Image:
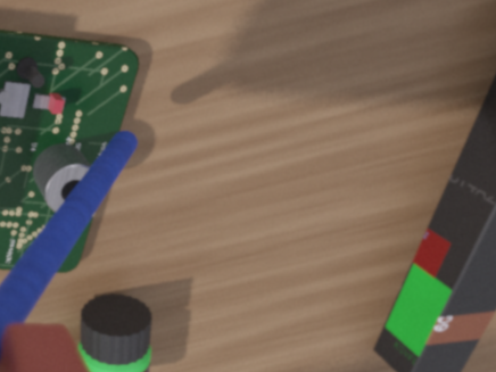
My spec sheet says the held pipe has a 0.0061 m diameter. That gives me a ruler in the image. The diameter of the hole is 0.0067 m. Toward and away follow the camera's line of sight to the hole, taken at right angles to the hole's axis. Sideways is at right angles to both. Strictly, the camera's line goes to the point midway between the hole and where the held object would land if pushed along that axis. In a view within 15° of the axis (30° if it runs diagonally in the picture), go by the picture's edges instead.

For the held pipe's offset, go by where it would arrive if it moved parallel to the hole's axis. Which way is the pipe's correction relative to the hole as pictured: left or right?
Left

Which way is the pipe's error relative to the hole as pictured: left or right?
Right

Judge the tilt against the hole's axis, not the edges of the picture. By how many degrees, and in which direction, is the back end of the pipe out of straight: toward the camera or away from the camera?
24°, toward the camera

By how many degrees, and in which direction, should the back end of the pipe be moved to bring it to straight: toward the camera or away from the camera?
24°, away from the camera

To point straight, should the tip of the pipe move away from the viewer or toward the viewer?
toward

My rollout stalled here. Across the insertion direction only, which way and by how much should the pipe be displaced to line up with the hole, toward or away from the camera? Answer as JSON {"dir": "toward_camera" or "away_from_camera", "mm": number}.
{"dir": "away_from_camera", "mm": 3}

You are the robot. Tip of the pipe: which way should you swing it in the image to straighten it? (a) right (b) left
b

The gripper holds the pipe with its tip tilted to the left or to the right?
The tip is tilted to the right.
